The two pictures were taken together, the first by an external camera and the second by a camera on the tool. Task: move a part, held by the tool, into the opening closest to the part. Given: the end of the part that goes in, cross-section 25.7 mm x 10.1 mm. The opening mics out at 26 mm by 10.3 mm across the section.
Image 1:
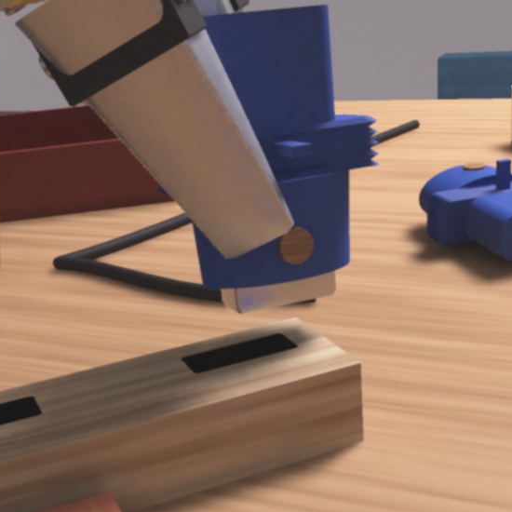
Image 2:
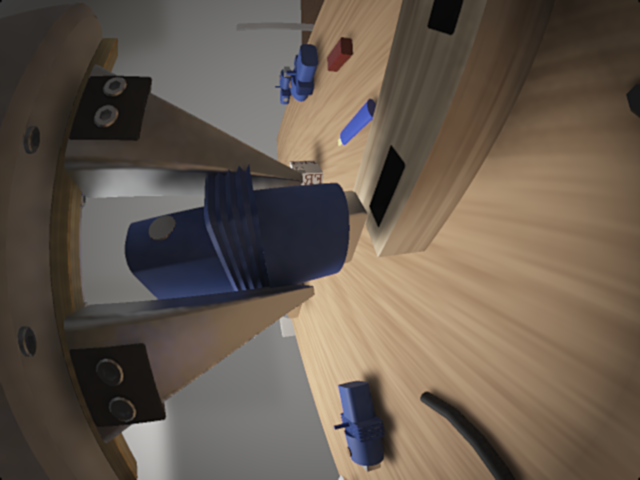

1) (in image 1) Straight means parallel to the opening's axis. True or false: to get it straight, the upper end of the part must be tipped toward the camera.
True
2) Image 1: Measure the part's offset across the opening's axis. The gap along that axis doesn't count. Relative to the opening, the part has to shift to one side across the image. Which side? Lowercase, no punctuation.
left
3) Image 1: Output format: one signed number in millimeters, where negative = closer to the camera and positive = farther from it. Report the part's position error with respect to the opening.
9.0
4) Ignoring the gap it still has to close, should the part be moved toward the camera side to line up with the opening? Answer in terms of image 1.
Yes
